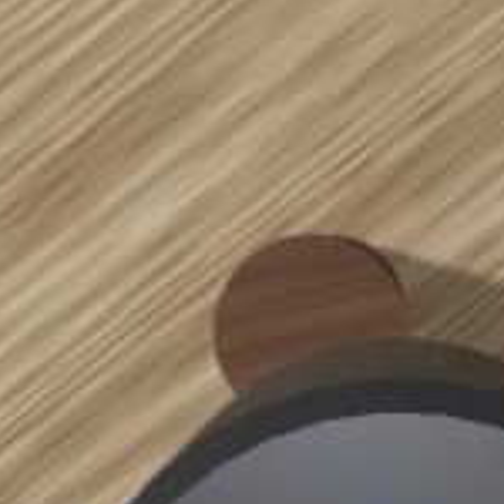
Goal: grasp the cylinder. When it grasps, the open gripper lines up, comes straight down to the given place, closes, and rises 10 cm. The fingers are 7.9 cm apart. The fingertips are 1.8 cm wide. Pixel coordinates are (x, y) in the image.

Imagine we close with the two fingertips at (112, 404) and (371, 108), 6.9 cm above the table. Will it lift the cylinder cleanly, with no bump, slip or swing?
No.
